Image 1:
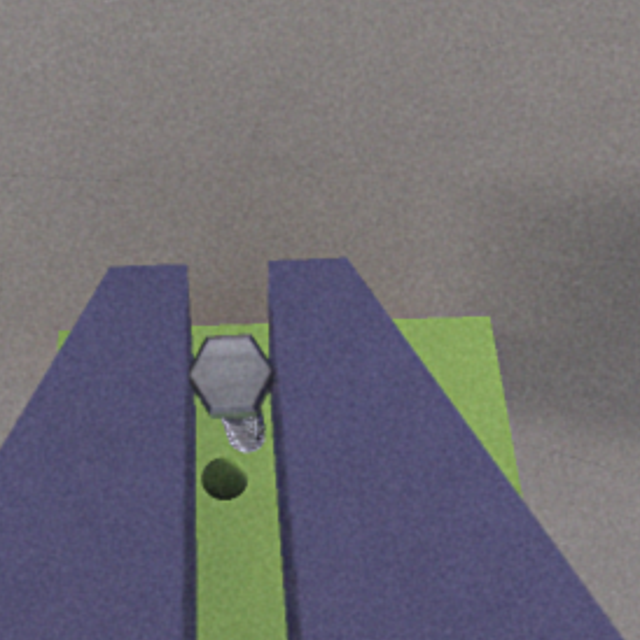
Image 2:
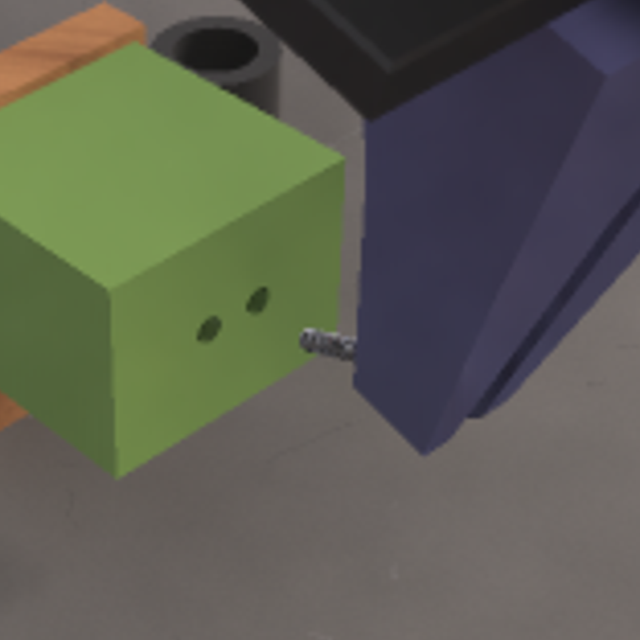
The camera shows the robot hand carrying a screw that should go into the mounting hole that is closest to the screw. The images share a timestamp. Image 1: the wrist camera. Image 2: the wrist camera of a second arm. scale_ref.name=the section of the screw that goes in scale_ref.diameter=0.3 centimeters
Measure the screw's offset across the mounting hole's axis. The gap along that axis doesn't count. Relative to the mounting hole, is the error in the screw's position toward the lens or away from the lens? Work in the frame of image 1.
Toward the lens
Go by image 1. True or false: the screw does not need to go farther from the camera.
False
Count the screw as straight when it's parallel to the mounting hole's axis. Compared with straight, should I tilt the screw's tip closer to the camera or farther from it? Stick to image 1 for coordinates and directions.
Closer to the camera.
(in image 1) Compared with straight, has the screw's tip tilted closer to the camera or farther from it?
Farther from the camera.
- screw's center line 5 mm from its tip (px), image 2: x=336, y=346
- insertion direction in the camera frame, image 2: [-0.62, -0.47, 0.62]
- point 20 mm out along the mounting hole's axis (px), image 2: x=373, y=375
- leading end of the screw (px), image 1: x=247, y=434
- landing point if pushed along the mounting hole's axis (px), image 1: x=248, y=490
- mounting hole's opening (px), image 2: x=257, y=301
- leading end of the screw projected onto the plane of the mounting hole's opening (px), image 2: x=246, y=301
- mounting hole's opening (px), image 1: x=224, y=478
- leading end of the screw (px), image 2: x=306, y=339
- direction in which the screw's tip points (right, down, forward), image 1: [0.14, 0.28, 0.95]
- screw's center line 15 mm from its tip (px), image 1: x=238, y=401
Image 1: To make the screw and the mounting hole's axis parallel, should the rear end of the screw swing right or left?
right
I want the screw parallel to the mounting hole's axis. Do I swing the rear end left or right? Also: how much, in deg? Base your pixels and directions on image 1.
2° right
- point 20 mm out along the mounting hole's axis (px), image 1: x=218, y=362
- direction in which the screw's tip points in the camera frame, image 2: [-0.60, -0.19, 0.77]
